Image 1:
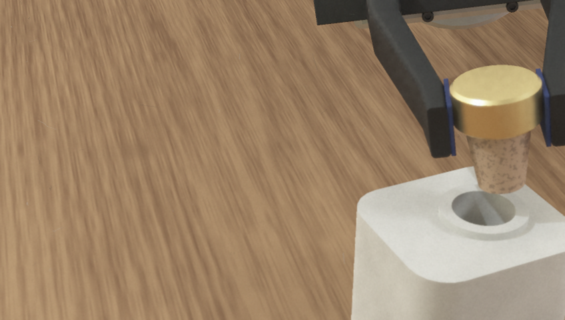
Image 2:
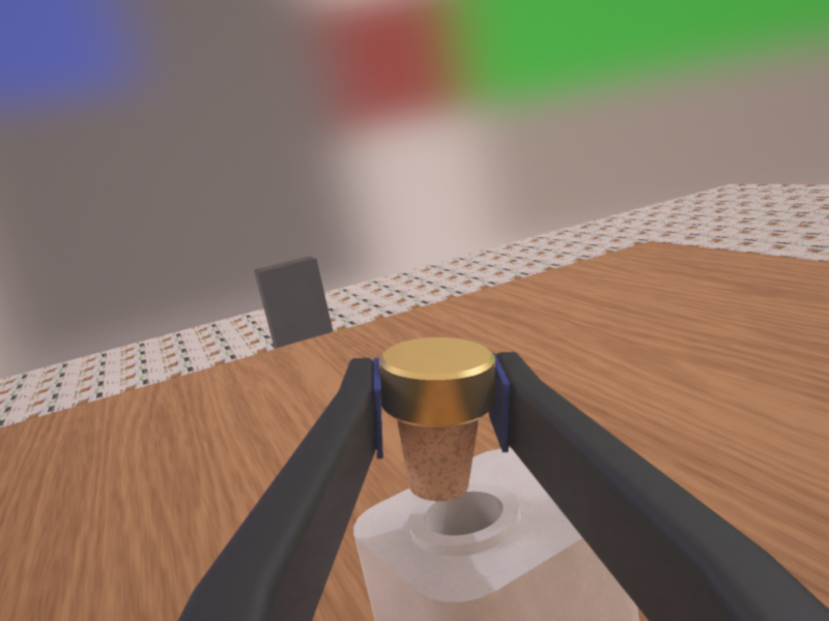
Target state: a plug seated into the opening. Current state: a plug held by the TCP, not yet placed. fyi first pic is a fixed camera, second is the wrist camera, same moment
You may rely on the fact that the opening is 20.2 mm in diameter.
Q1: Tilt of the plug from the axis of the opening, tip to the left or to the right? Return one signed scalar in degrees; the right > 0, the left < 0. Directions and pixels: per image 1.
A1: 10
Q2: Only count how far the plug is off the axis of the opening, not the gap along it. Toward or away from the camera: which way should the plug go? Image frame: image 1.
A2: Toward the camera
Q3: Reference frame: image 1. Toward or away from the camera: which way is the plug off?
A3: Away from the camera
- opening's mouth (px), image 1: (483, 208)
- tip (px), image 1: (501, 182)
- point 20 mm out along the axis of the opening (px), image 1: (490, 153)
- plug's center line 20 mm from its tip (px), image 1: (497, 125)
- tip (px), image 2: (438, 485)
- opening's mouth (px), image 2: (463, 512)
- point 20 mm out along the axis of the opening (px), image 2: (449, 440)
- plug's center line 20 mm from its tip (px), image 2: (437, 411)
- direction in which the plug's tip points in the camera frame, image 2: [0.02, 0.96, 0.29]
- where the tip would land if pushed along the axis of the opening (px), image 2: (445, 518)
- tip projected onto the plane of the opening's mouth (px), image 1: (498, 206)
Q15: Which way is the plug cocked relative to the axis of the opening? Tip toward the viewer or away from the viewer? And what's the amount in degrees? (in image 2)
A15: 2° away
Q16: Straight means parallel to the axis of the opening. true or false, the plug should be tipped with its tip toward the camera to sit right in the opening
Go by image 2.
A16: true
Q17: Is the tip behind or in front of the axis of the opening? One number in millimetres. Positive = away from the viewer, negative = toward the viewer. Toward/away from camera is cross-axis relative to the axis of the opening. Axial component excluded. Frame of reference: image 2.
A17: -1.1
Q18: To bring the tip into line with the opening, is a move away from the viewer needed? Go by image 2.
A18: yes
